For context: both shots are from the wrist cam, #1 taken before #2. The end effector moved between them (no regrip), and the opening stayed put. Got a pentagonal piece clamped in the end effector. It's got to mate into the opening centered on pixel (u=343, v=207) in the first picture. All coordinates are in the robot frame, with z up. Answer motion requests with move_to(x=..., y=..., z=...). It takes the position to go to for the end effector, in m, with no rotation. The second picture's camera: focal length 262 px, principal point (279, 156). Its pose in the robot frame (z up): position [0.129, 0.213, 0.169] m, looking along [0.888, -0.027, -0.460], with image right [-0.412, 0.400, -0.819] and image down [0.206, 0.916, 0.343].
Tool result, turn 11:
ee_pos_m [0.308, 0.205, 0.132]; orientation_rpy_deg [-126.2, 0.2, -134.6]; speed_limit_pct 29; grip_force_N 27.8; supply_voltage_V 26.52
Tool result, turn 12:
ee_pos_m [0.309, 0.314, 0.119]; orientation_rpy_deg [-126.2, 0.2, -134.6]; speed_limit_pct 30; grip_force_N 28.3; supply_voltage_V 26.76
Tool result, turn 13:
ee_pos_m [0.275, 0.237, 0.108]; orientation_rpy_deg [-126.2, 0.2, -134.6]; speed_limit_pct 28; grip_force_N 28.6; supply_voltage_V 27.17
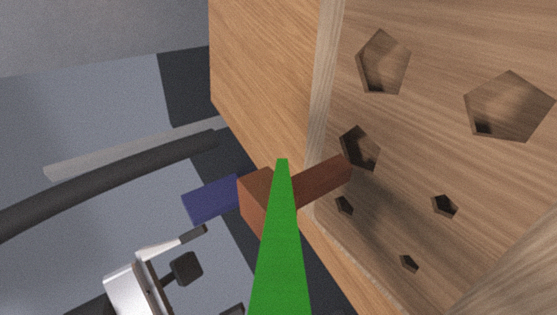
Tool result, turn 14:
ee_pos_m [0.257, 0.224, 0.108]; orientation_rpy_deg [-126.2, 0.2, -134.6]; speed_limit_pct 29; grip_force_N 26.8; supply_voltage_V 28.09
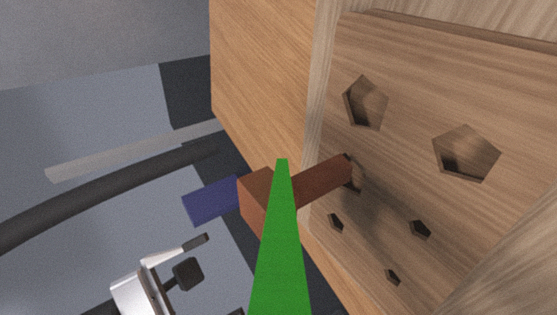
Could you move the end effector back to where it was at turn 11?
move_to(x=0.308, y=0.205, z=0.132)

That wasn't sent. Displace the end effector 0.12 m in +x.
move_to(x=0.377, y=0.224, z=0.108)
